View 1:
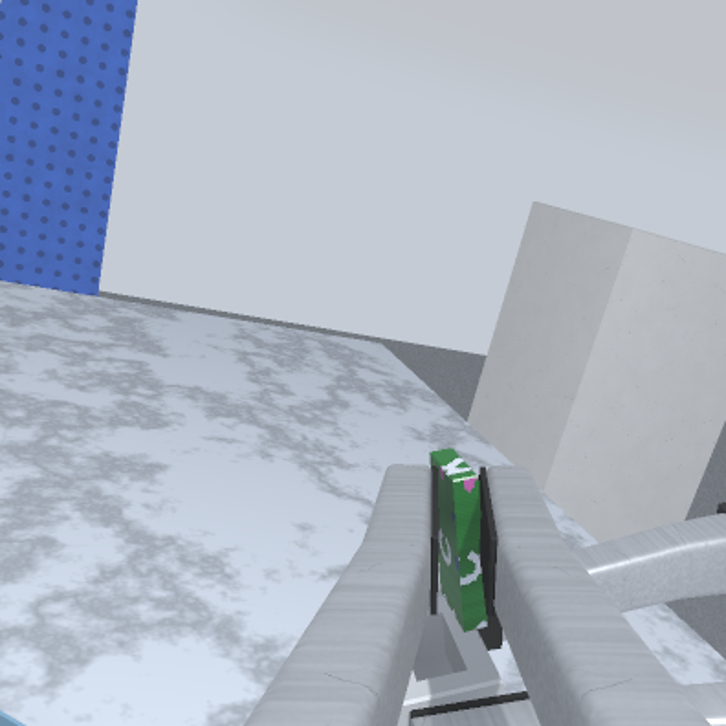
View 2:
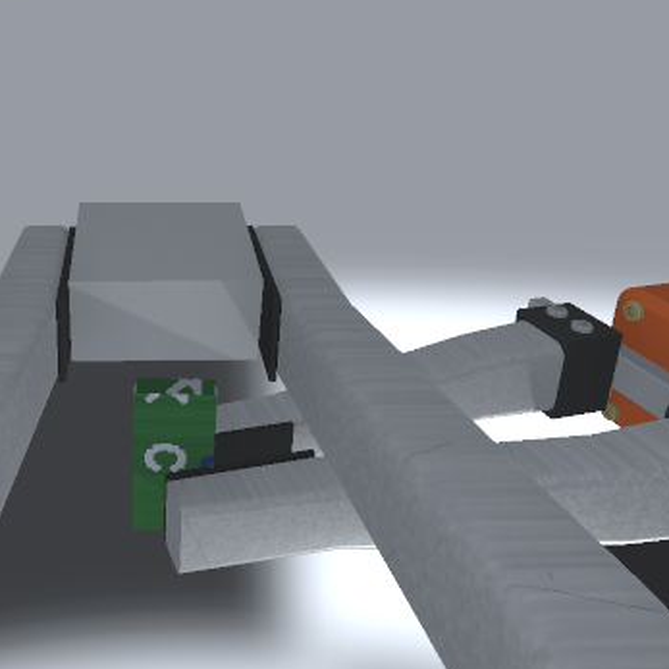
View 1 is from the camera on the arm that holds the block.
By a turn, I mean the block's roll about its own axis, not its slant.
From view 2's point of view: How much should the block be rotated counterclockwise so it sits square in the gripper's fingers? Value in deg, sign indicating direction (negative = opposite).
17
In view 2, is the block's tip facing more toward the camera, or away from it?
Toward
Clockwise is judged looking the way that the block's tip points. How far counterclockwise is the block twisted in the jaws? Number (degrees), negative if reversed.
17
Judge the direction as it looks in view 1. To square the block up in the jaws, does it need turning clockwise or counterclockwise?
Clockwise
